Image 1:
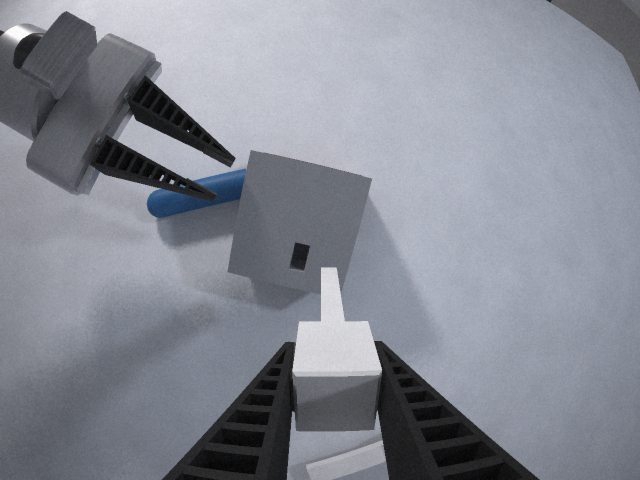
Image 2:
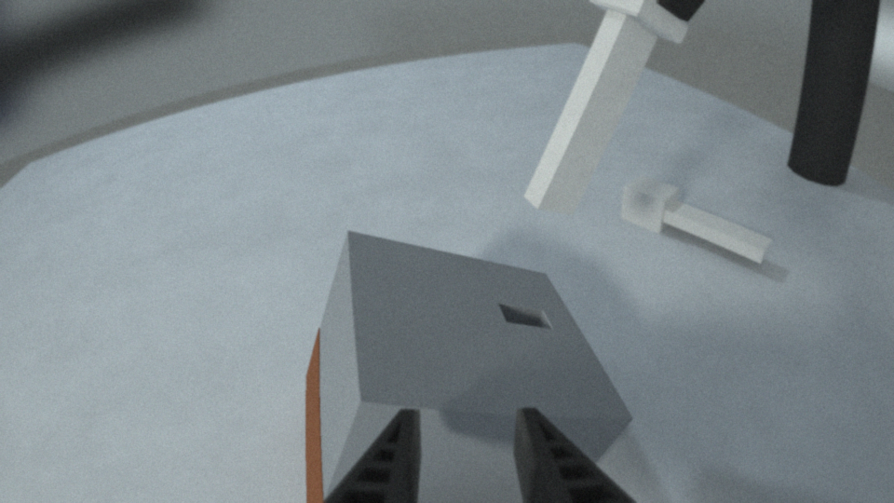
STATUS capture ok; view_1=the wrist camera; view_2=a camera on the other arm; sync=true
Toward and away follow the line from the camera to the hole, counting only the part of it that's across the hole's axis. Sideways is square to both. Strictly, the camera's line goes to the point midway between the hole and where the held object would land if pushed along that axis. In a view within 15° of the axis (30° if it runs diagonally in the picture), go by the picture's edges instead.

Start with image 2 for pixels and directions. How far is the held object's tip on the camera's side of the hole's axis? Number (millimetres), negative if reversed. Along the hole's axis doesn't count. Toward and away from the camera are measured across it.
-17

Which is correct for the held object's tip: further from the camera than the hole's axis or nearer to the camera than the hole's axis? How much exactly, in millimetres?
Further, 17 mm

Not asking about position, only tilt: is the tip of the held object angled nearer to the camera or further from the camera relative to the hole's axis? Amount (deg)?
0°

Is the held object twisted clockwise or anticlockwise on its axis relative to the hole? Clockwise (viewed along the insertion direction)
Anticlockwise

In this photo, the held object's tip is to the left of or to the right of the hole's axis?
Left

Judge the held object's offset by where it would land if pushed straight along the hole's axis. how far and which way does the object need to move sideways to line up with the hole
11 mm right
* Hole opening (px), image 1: (299, 257)
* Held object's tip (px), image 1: (328, 281)
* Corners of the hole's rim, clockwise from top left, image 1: (295, 242), (310, 246), (304, 271), (289, 268)
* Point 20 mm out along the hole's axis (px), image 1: (297, 266)
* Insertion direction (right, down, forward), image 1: [0.00, -0.23, 0.97]
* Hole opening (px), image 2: (525, 315)
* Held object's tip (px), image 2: (548, 205)
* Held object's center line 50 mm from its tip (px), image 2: (607, 81)
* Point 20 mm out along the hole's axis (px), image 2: (549, 271)
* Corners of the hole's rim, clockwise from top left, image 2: (498, 302), (542, 310), (552, 328), (507, 321)
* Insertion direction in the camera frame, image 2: [-0.35, 0.83, 0.44]
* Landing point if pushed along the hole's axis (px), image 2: (509, 284)
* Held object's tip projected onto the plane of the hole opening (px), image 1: (327, 263)
